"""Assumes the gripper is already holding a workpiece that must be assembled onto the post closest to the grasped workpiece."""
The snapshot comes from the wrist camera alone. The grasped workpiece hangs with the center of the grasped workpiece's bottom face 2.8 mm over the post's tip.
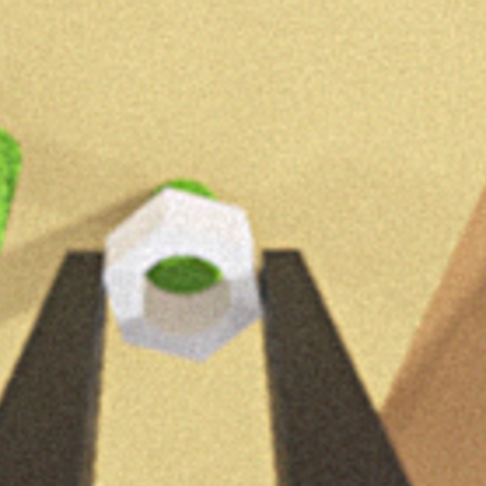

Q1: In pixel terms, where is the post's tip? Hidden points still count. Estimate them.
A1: [183, 295]

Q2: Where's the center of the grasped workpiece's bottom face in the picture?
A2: [183, 256]

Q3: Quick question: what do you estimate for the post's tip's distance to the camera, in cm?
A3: 16.1 cm

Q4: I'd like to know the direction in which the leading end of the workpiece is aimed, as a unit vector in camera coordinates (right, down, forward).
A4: [0.01, -0.45, 0.89]

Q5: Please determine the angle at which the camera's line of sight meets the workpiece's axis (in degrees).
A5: 31°

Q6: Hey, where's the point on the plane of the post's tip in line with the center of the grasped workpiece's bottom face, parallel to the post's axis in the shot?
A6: [183, 243]

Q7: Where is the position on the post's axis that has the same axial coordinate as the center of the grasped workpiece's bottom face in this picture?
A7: [183, 308]

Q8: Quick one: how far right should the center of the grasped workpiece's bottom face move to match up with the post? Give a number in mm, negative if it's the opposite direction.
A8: -0.1

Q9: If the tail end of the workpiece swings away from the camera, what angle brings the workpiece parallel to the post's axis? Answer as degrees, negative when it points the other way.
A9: 0

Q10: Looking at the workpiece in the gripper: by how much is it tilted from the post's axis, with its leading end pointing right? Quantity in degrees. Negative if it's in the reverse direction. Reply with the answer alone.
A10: 0

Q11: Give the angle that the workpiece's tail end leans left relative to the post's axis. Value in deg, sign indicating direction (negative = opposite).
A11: 0

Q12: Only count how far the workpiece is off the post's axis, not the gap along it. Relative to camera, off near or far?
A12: Near

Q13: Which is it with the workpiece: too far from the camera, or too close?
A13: Too close to the camera, 7.2 mm.

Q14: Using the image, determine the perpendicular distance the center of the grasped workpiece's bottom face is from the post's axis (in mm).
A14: 7.2 mm
